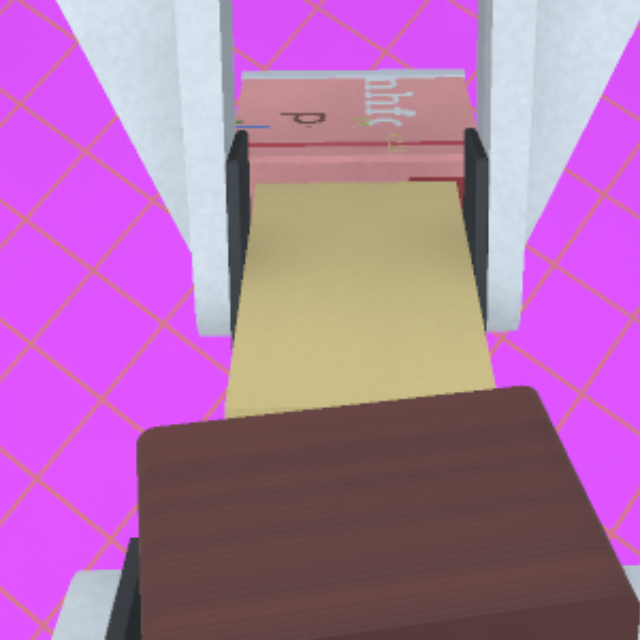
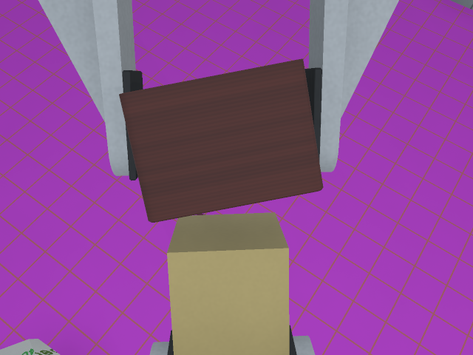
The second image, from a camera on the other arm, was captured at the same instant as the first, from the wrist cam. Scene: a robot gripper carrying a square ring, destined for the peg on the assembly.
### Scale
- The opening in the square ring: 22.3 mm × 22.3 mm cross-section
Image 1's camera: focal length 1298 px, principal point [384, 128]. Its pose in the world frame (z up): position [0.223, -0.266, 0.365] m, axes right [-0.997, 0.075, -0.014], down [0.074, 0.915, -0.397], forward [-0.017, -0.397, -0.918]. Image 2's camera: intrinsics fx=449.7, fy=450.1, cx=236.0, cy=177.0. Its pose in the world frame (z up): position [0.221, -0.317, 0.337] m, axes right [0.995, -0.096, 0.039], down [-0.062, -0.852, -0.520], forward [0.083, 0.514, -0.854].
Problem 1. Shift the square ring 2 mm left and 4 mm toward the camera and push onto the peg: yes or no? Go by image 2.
No. That move goes the wrong way. Swing the square ring's tail end 9° right and 2° toward the camera, pivoting on its leading end. Move the square ring 2 mm left and 4 mm away from the camera. Then push it straight on.
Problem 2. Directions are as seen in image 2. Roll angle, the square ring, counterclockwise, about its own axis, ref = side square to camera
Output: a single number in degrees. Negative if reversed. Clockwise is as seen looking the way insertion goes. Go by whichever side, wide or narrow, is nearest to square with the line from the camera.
-1
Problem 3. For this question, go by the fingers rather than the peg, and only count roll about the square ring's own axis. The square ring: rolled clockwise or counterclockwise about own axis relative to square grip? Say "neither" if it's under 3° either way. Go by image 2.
neither
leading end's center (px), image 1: [343, 559]
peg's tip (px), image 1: [362, 516]
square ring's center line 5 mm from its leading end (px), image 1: [355, 609]
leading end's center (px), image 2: [234, 189]
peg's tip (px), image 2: [227, 230]
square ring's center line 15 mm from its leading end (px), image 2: [218, 110]
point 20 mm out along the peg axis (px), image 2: [224, 131]
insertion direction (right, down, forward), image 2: [0.03, 0.98, 0.22]
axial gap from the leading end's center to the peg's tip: 9 mm
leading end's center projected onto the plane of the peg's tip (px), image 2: [235, 236]
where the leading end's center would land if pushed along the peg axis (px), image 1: [343, 478]
